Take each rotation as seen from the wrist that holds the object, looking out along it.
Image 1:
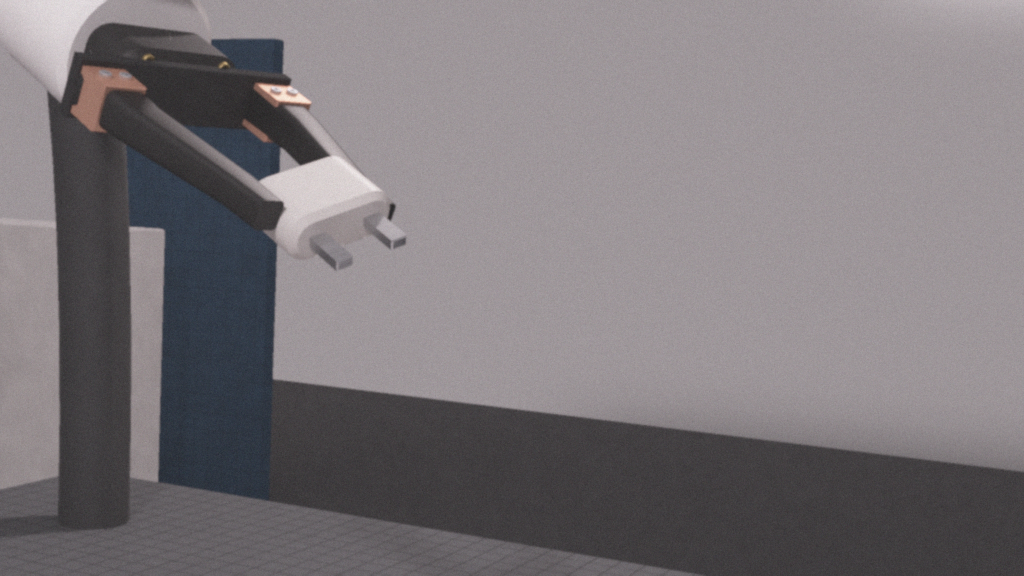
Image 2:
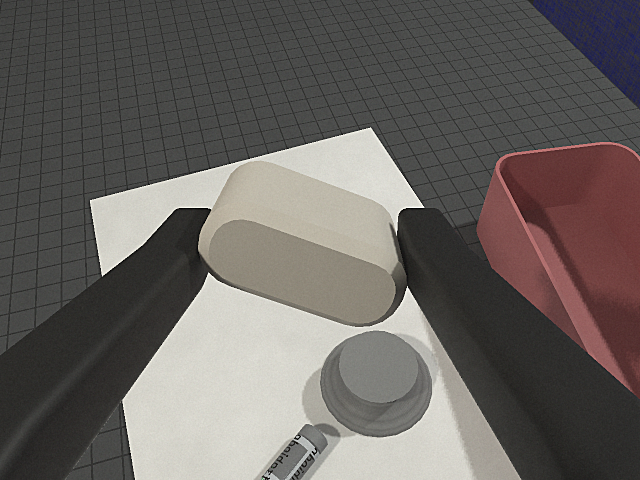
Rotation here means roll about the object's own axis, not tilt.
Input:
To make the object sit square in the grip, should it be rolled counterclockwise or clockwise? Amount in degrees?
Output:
21° counterclockwise
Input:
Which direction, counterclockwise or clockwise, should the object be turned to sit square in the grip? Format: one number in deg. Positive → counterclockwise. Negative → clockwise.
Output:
+21
